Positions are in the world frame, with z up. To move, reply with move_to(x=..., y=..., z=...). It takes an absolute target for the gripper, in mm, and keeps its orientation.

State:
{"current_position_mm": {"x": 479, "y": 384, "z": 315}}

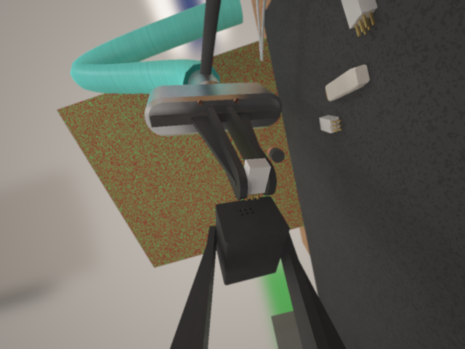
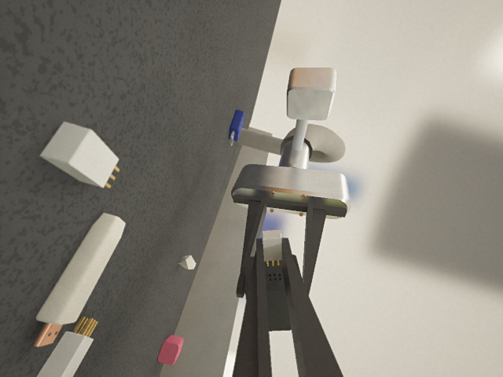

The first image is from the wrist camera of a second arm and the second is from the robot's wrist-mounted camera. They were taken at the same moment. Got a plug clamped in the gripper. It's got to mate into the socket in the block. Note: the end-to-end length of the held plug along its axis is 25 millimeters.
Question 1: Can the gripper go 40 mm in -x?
move_to(x=439, y=384, z=315)
